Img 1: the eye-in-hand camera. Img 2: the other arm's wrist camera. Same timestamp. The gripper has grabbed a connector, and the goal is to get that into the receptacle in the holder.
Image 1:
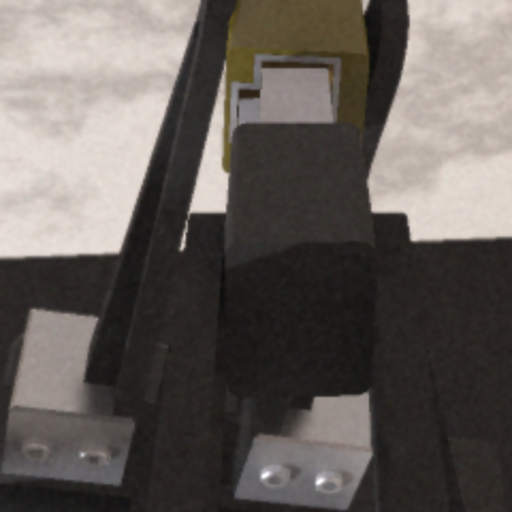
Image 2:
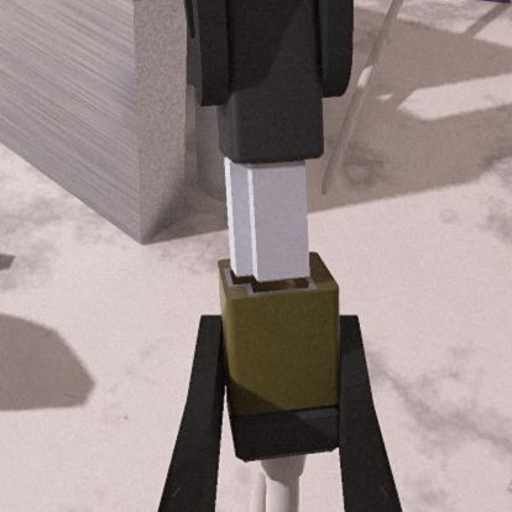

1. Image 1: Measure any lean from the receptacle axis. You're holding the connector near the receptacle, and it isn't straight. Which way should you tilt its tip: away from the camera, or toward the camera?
toward

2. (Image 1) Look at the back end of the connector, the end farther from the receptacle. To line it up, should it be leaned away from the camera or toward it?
Away

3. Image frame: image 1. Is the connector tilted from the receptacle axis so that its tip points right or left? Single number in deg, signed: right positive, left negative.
-1

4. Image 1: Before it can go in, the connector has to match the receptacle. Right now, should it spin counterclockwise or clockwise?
clockwise

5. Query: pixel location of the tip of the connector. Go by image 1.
(294, 120)

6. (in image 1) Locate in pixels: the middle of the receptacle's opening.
(294, 115)

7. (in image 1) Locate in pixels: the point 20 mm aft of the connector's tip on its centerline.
(297, 217)

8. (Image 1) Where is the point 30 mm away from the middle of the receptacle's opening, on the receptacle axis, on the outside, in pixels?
(295, 301)

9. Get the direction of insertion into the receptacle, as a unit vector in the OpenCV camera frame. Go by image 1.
[-0.04, -0.43, 0.90]

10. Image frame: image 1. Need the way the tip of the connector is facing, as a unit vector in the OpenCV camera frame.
[-0.05, -0.35, 0.94]

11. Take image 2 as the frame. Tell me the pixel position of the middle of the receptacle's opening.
(275, 273)

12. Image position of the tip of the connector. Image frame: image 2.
(275, 269)

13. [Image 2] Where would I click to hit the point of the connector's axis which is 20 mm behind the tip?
(267, 116)

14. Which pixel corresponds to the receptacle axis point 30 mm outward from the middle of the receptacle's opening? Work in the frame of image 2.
(265, 40)

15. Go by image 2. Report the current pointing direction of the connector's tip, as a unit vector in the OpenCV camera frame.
[0.05, 0.98, 0.19]

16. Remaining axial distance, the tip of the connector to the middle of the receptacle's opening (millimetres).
0.7 mm

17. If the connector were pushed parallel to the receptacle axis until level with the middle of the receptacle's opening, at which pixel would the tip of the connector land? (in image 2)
(275, 273)

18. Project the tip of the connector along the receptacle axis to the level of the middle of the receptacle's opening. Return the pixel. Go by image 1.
(294, 116)

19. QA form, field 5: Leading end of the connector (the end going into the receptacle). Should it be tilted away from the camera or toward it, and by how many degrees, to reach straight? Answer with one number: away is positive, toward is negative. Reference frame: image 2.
5°

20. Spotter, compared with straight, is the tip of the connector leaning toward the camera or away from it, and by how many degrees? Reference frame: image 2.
Toward the camera, 5°
